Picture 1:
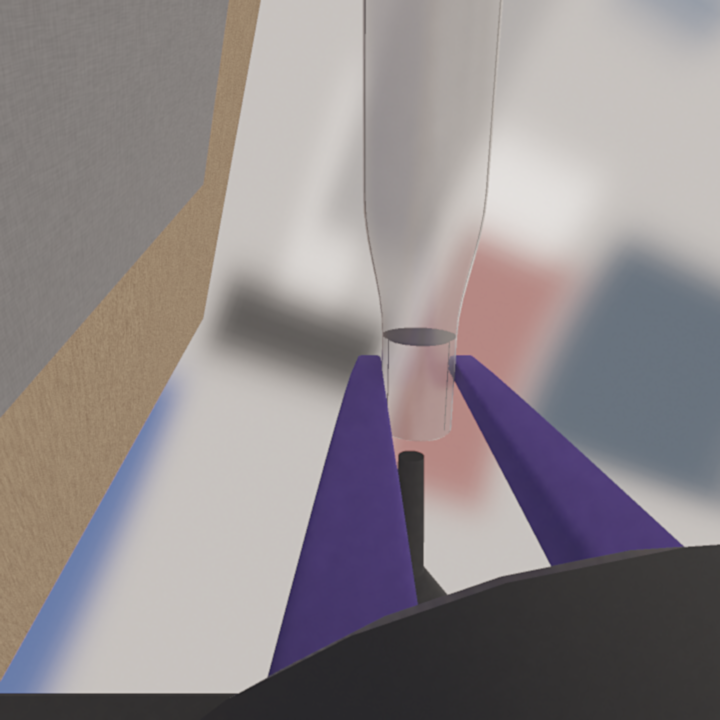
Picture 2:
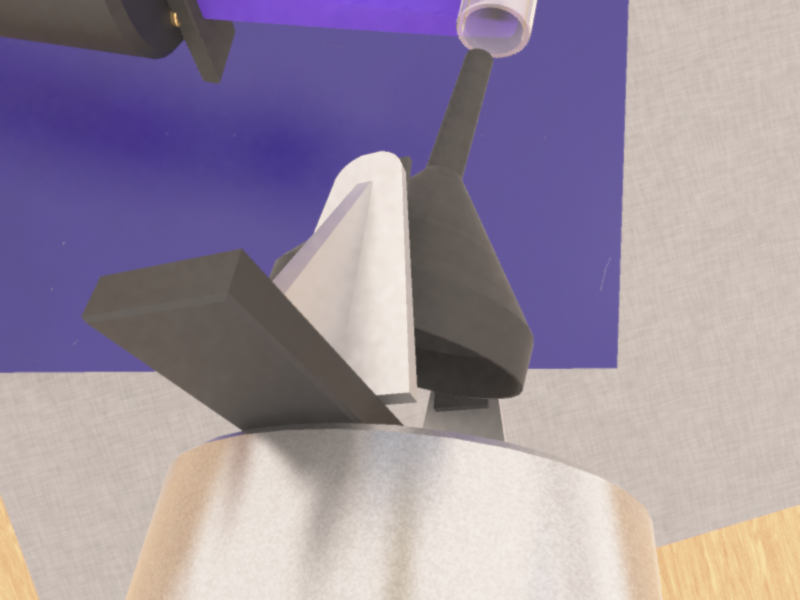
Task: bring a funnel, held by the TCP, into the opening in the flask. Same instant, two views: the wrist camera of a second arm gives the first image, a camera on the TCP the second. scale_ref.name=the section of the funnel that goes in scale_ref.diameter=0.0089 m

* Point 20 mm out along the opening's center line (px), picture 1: (413,491)
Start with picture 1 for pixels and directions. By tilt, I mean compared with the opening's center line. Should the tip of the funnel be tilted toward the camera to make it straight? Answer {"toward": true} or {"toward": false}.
{"toward": true}
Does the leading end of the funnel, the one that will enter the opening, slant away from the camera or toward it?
away
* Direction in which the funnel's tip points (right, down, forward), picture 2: [0.28, -0.91, 0.30]
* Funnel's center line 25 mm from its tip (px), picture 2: (453,142)
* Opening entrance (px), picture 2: (492,32)
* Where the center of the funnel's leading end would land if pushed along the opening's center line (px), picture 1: (412,429)
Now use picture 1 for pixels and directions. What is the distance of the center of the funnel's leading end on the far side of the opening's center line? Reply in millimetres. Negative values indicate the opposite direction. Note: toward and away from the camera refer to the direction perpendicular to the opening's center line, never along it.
-2.0
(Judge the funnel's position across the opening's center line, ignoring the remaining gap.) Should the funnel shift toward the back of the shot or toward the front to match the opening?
Toward the back
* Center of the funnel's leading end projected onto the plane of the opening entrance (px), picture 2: (484,33)
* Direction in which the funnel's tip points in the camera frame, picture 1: [0.00, -0.98, -0.21]
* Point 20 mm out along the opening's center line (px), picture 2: (478,97)
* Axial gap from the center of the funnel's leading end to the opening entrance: 7.9 mm
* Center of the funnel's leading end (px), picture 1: (411,455)
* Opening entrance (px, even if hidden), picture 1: (415,426)
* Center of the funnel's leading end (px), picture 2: (479,59)
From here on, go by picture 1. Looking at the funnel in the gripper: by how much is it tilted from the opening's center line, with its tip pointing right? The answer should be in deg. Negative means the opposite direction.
0
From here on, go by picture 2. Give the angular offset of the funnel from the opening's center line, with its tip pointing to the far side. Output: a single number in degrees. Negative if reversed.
0
